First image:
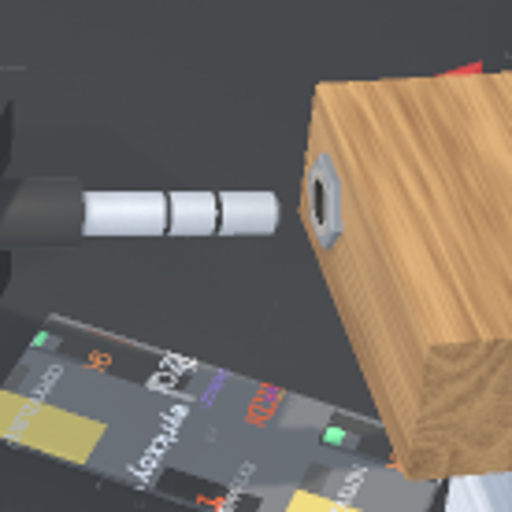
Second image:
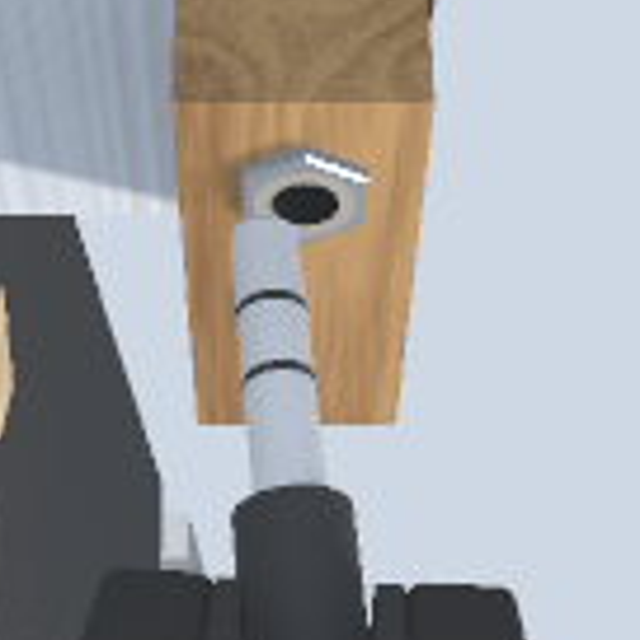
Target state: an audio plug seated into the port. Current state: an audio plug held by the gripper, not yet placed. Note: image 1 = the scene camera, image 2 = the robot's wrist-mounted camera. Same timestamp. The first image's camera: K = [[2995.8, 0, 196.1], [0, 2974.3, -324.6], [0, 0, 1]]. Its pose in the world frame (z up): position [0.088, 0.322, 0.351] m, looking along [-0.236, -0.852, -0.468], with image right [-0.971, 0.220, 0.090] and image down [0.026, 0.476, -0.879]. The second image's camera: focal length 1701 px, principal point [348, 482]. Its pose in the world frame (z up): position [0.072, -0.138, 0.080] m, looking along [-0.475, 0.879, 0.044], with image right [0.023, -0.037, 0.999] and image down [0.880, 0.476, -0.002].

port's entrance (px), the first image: [319, 201]
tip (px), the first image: [275, 212]
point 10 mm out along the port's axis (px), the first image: [252, 206]
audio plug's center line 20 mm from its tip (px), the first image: [143, 213]
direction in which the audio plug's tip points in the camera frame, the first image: [0.96, 0.05, 0.28]
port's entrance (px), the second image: [304, 204]
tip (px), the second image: [263, 229]
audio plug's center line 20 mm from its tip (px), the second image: [282, 412]
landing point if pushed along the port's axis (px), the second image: [263, 183]
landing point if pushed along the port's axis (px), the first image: [311, 210]

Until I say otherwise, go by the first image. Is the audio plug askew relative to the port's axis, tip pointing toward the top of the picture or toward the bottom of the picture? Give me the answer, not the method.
down

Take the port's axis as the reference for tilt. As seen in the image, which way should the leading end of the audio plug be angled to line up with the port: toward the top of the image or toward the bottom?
top

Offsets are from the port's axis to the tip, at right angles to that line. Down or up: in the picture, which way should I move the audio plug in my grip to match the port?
up

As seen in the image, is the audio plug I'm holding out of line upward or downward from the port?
downward

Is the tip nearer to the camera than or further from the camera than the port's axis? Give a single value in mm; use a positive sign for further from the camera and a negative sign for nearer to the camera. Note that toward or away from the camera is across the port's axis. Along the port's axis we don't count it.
4.9

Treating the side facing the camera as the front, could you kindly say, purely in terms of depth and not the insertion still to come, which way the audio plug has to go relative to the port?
Toward the front

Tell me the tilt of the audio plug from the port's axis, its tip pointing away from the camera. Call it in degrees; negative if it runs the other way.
3

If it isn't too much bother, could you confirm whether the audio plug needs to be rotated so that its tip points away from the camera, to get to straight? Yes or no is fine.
No
